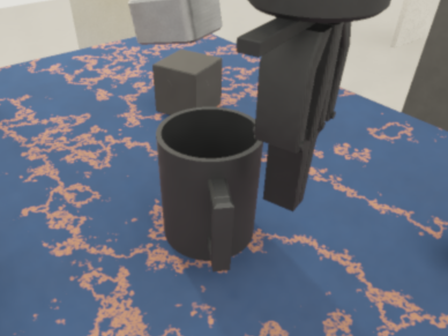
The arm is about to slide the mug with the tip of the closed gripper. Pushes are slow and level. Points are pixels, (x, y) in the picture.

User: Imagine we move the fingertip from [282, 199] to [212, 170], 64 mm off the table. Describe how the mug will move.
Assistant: It slides along with almost no turn.
